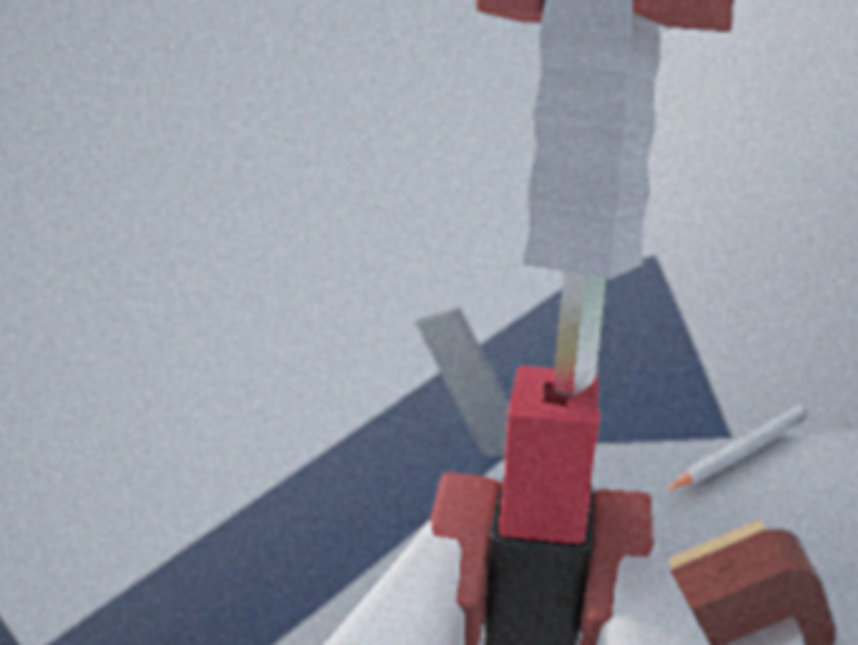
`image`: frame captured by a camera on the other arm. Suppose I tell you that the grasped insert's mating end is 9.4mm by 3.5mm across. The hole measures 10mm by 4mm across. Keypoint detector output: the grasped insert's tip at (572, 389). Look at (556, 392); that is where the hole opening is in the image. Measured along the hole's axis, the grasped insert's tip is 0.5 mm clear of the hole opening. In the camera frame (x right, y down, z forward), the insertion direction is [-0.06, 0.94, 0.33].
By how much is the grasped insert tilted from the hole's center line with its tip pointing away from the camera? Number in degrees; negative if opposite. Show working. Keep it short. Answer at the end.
If it were straight, the grasped insert would be seen about 68° from end-on
It's seen about 71° from end-on
Its tail end leans 71 - 68 = 3° away from the camera, so its tip points towards the camera
Answer: -3

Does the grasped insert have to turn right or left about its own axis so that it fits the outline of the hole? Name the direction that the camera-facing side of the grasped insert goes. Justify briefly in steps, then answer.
Across its tip, its midline runs from (563, 386) to (582, 391)
Matched to the hole, that would run from (562, 388) to (582, 389)
So it's rolled about 20° left
Answer: right

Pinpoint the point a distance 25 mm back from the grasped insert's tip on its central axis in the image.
(589, 218)

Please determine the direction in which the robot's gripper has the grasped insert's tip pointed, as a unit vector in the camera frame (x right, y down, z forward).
[-0.07, 0.96, 0.28]

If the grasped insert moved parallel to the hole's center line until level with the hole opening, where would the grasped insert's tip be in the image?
(572, 392)

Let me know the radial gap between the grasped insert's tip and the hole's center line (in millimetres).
2.5
